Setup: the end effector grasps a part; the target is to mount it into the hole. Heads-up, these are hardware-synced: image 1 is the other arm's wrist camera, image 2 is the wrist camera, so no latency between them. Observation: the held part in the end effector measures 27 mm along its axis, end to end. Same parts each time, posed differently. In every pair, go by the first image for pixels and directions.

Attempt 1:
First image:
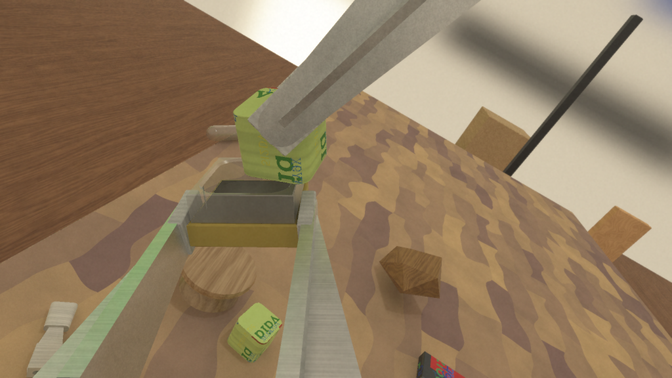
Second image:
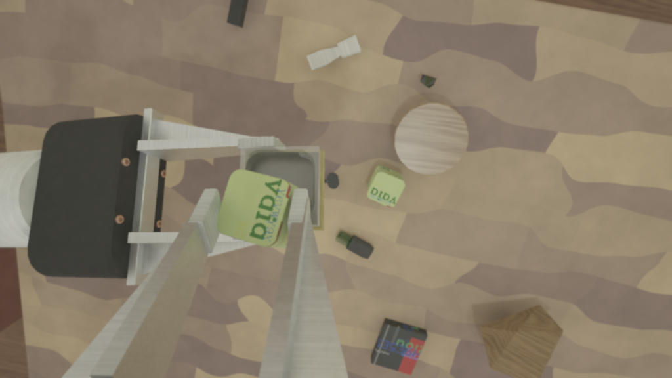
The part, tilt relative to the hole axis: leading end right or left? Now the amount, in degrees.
3° right
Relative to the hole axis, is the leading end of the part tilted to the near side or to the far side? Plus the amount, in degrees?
11° to the far side
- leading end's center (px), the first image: (286, 161)

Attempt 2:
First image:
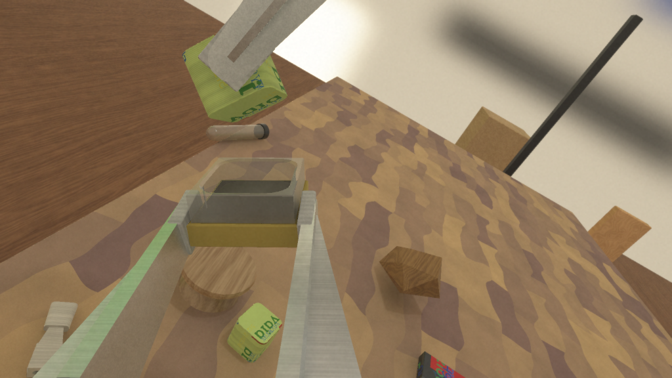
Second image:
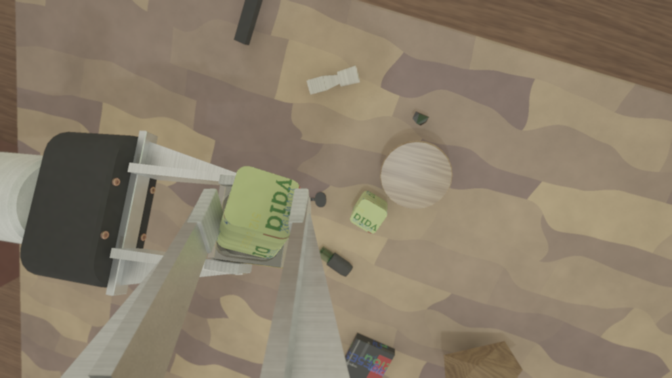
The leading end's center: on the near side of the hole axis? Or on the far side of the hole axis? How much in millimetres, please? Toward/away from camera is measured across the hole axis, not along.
9 mm to the far side
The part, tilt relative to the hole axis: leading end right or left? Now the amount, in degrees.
17° right
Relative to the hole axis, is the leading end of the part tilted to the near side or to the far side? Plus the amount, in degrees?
28° to the near side
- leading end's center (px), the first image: (250, 106)

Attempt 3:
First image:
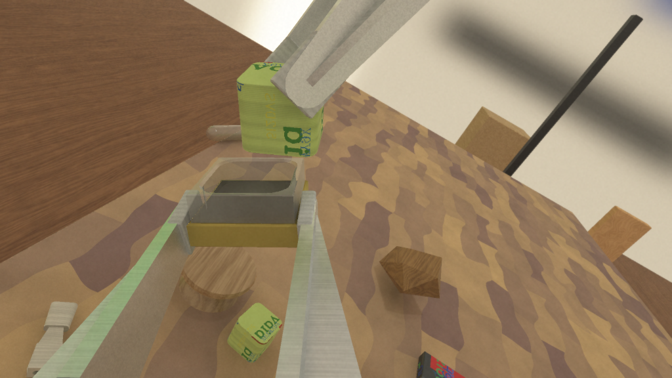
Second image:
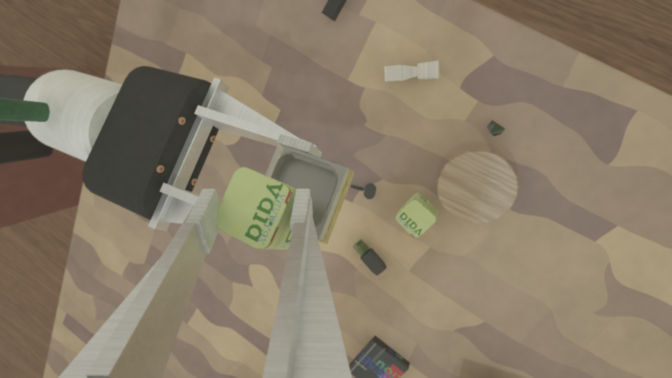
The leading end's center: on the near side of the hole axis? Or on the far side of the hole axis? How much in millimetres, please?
4 mm to the near side
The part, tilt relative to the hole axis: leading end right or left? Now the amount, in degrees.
2° left
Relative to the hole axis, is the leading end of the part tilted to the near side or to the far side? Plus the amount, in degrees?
9° to the far side
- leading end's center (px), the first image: (284, 138)

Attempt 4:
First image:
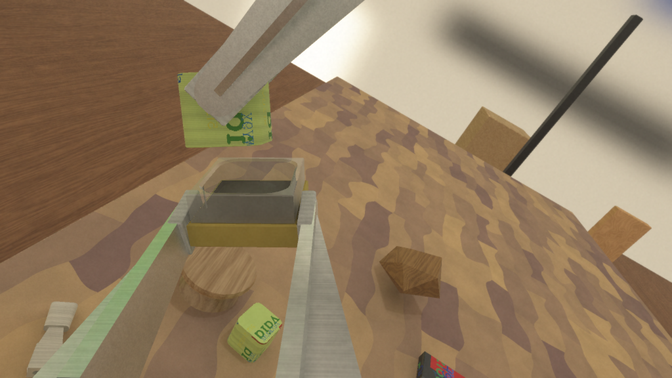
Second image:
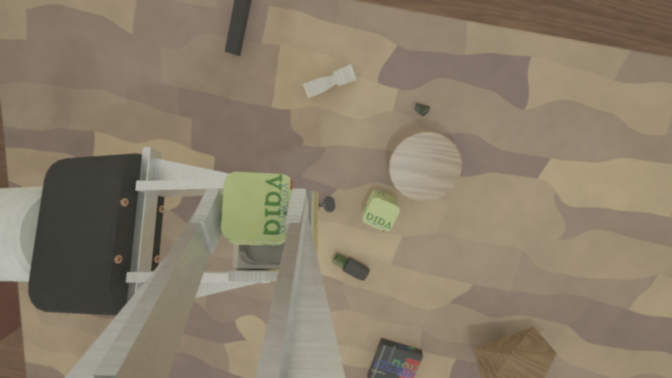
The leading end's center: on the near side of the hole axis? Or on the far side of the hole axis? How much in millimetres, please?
3 mm to the near side
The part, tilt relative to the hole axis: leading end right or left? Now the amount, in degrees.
2° left
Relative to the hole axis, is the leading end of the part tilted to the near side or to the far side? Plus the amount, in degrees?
14° to the near side
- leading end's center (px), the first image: (232, 143)

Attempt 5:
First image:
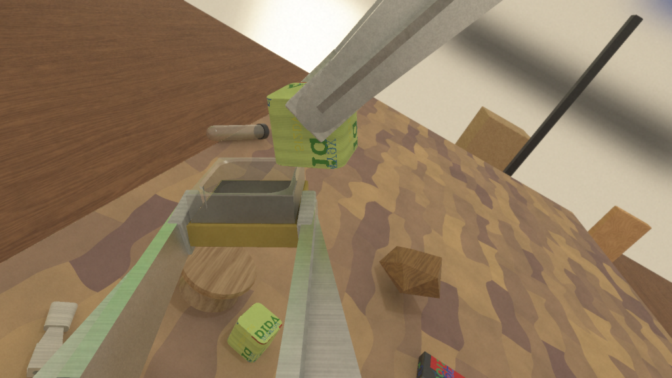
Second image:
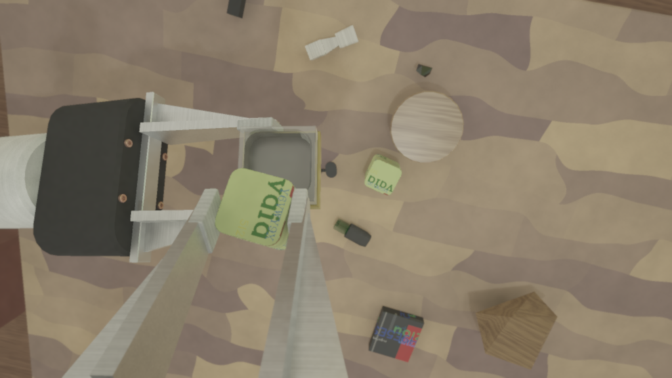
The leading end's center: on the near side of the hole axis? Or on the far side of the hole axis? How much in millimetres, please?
6 mm to the near side
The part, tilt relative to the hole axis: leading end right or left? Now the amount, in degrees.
3° right
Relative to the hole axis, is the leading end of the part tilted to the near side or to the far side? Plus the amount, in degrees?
1° to the far side
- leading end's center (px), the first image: (318, 153)
